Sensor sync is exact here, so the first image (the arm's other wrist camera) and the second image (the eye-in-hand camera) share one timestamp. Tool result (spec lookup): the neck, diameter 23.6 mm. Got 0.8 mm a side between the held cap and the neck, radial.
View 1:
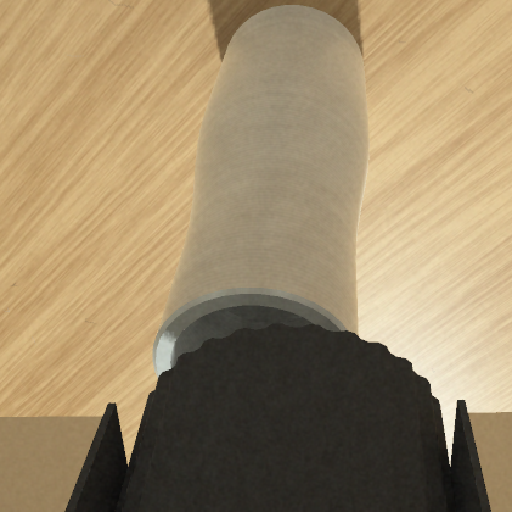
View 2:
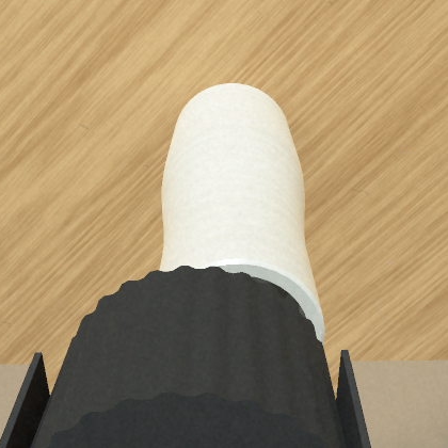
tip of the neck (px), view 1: [256, 368]
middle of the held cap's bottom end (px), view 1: [294, 431]
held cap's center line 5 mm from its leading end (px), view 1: [292, 474]
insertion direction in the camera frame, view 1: [-0.01, -0.54, 0.84]
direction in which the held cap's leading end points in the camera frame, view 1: [-0.01, -0.54, 0.84]
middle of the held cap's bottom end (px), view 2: [197, 378]
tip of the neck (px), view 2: [236, 338]
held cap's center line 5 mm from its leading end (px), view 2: [195, 409]
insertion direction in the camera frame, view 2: [-0.03, -0.35, 0.94]
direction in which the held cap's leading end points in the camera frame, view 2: [-0.03, -0.35, 0.94]
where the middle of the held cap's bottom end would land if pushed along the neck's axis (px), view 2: [200, 336]
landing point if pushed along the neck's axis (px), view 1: [298, 371]
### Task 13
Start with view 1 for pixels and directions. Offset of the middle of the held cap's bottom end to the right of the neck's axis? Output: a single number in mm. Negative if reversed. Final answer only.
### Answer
4.8
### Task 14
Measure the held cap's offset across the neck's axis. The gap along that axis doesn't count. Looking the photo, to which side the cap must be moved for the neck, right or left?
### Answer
Left
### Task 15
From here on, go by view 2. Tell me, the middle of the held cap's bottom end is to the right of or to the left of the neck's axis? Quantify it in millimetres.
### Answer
left, 4.8 mm
